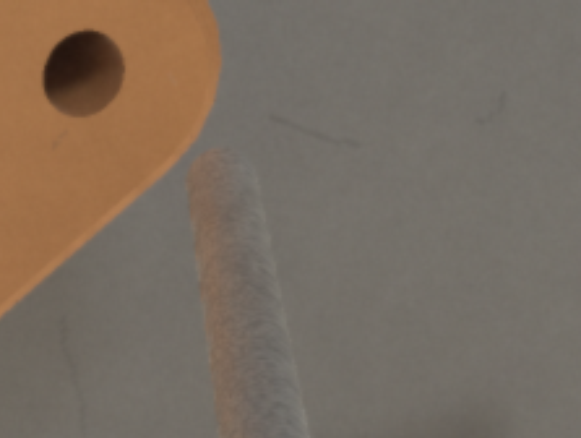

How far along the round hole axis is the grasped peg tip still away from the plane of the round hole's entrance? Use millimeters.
6.0 mm
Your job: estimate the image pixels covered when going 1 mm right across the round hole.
15.4
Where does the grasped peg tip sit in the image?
(221, 180)
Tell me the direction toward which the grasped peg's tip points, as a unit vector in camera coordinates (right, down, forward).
[0.00, -0.58, 0.81]
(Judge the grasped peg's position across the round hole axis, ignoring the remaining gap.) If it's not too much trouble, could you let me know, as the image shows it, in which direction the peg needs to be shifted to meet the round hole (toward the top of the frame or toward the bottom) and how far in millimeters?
Toward the top of the frame, 5.5 mm
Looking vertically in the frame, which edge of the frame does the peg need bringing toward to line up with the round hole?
The top edge
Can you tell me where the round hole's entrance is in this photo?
(83, 74)
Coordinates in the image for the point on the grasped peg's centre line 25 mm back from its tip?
(254, 378)
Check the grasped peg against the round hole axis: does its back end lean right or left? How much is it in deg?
Left, 20°
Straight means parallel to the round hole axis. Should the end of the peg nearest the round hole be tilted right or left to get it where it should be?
left
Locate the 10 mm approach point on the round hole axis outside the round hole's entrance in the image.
(147, 126)
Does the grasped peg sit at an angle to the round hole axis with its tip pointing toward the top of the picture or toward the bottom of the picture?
Up
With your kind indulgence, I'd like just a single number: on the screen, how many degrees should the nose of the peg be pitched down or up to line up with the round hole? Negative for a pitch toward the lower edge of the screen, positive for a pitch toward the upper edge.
-2°
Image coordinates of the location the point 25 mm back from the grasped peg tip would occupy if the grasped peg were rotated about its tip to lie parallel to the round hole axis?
(424, 346)
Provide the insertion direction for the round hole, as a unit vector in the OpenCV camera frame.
[-0.35, -0.51, 0.78]
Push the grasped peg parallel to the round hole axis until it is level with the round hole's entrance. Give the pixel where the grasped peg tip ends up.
(182, 149)
